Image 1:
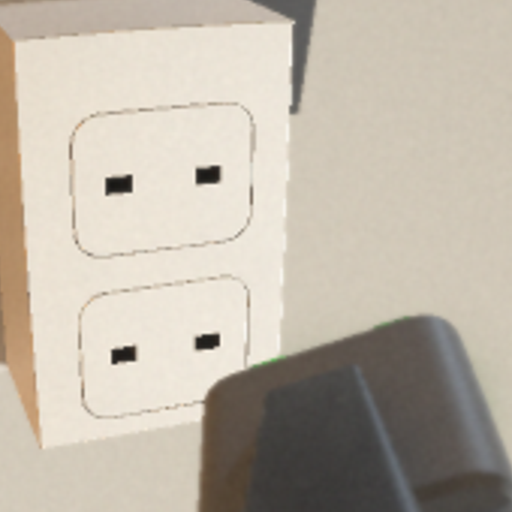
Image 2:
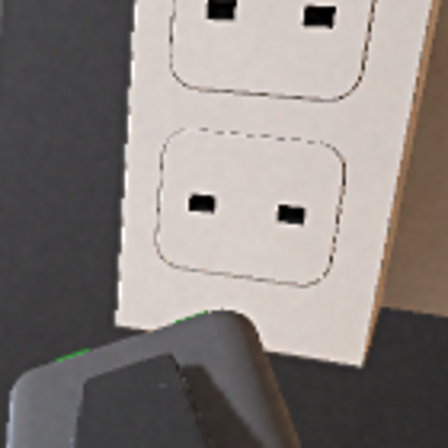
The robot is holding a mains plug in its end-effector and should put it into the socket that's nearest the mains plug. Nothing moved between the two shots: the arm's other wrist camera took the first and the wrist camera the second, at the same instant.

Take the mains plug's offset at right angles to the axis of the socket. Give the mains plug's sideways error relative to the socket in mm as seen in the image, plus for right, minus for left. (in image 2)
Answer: -1.9 mm
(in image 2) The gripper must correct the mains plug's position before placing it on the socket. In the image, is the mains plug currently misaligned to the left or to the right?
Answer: To the left
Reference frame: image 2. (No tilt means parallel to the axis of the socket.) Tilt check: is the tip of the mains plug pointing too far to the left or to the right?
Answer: left
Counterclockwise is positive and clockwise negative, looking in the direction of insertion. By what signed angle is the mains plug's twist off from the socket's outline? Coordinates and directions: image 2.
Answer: +21°
